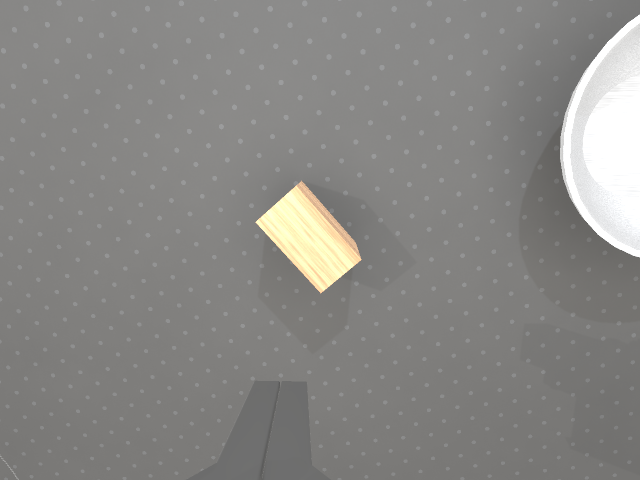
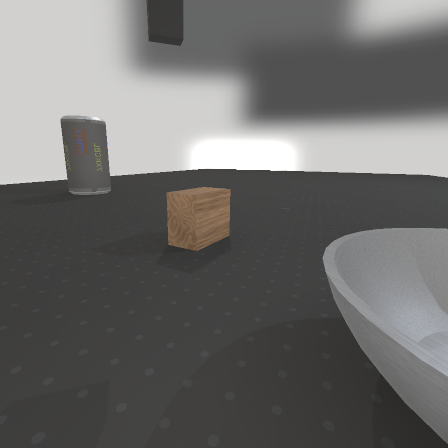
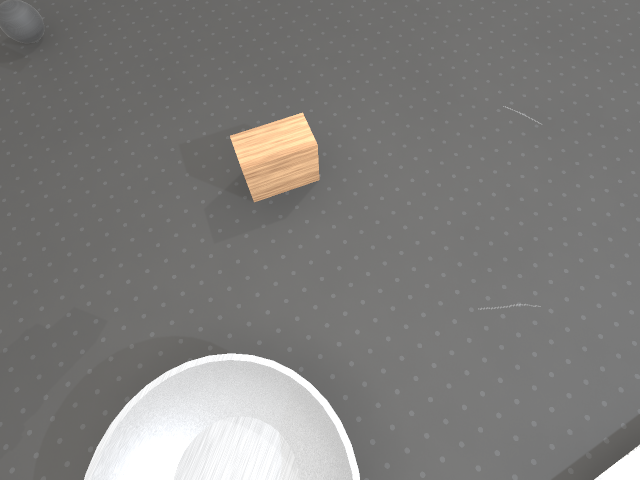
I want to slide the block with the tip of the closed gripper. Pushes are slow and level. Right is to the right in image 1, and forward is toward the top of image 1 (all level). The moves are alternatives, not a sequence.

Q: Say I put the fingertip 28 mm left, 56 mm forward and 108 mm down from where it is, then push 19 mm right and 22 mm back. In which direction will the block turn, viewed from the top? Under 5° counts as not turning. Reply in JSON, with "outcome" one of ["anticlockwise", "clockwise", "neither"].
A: {"outcome": "neither"}

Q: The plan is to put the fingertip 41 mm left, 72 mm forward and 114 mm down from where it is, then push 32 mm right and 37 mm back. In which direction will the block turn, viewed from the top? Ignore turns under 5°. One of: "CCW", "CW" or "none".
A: none

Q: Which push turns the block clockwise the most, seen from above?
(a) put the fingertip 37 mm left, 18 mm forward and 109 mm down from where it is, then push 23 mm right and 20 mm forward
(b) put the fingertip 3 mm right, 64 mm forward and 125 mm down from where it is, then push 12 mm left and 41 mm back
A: (a)
